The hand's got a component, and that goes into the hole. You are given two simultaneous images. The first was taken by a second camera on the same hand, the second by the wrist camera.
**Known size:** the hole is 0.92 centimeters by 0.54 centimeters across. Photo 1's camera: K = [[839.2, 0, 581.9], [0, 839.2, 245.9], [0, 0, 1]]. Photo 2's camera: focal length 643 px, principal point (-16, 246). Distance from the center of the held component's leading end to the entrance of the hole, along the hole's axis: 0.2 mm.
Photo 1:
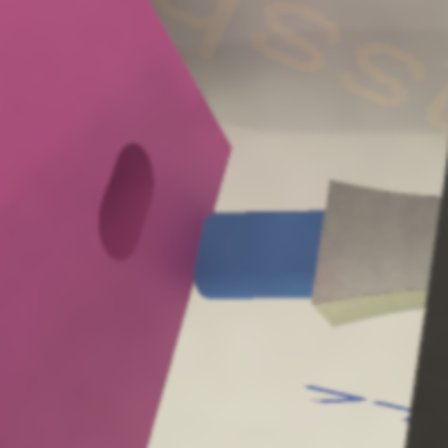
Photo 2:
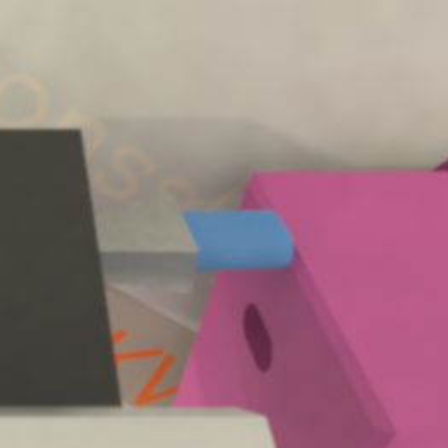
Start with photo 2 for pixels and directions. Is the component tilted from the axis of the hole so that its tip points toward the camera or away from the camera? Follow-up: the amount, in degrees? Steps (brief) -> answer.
Tip at (278, 238)
10 mm back along its center line: (187, 241)
If it were straight, that would be at (188, 238)
The difference has a component of 0.8 px away from the camera
At about 2.96 px/mm, that's 0.8 / 2.96 = 0.3 mm
Its tail end leans asin(0.3 / 10) = 2° that way, so its tip points toward the camera
Answer: 2° toward
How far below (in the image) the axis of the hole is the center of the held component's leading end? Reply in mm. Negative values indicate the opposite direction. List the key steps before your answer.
Tip at (278, 238), hole at (256, 337)
Gap along the axis ≈ 0.2 mm
Pushed straight in, it lands at (280, 238)
Its miss has a component of 98.7 px up in the image
Scale that way ≈ 8.73 px/mm
Offset = 98.7 / 8.73 = 11.3 mm
Answer: -11.3
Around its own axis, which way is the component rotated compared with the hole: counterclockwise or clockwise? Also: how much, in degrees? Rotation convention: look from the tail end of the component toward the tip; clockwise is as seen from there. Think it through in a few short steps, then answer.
Across its tip, its midline runs from (274, 253) to (282, 222)
Matched to the hole, that would run from (273, 251) to (283, 223)
So it's rolled about 7° counterclockwise
Answer: 7° counterclockwise
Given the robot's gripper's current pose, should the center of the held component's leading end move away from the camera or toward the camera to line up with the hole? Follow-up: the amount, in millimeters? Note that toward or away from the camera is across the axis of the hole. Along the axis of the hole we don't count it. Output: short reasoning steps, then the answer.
Photo 2: tip at (278, 238), hole at (256, 337)
Photo 1: tip at (209, 255), hole at (127, 201)
Let g be the gap along the axis, d the offset away from photo 2's camera, and s the offset downward in photo 2
s ≈ -11.3 mm
In photo 2 it looks -2.8 mm out along the axis: 0.92 g + 0.39 d + 0.03 s = -2.8
In photo 1 it looks 4.7 mm across the axis (down is positive): -0.98 d + 0.19 s = 4.7
Solving: g = 0.3 mm, d = -7.0 mm
Answer: 7.0 mm away
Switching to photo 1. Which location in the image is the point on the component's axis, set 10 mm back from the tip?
(322, 253)
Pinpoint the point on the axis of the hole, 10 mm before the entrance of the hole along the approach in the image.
(266, 201)
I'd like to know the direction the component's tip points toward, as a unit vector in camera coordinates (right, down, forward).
[-1.00, 0.02, 0.04]
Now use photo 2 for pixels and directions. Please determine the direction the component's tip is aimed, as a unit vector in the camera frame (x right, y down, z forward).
[1.00, -0.03, -0.02]
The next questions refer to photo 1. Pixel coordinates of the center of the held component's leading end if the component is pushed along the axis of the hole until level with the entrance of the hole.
(206, 255)
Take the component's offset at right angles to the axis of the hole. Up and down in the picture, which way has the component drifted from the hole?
Down
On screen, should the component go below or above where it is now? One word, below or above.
above
